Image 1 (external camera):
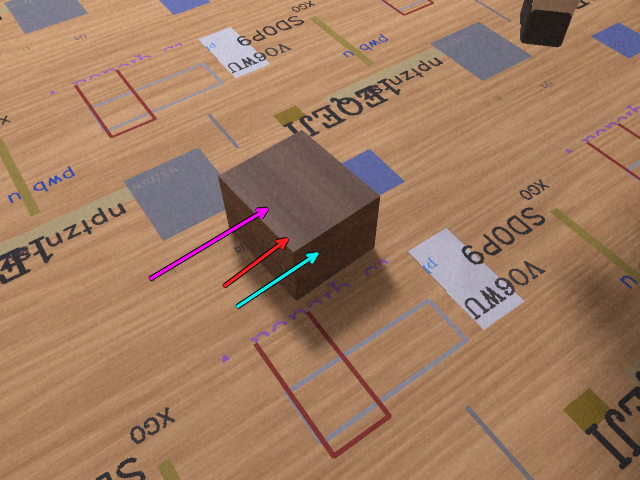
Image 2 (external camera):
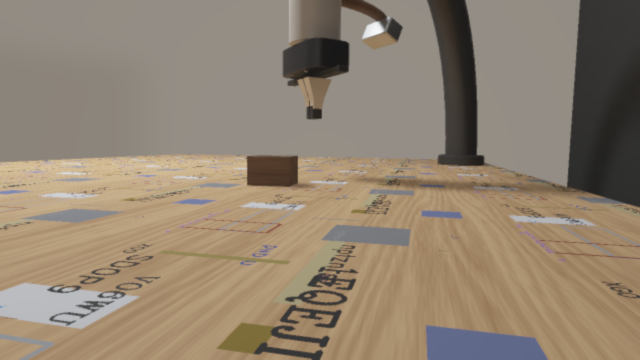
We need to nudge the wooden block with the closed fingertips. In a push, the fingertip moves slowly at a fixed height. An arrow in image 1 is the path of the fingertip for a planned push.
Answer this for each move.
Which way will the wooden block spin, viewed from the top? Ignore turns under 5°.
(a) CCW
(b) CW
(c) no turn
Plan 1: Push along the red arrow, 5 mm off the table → c
